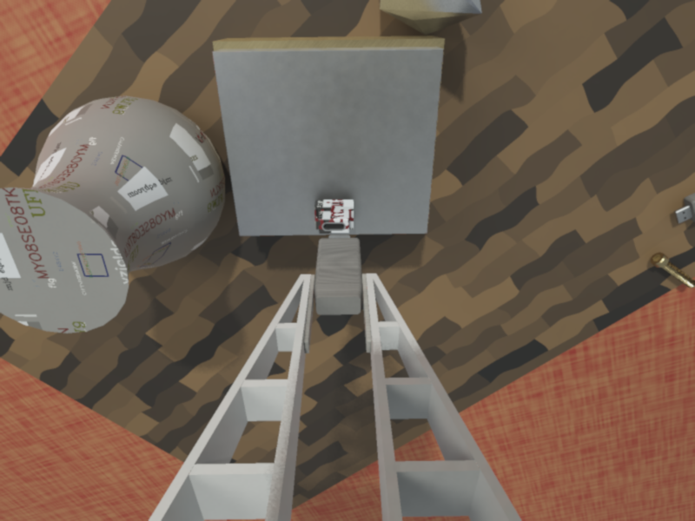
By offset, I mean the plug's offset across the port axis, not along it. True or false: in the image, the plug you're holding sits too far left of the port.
False
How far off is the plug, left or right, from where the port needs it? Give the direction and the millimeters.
2.3 mm right
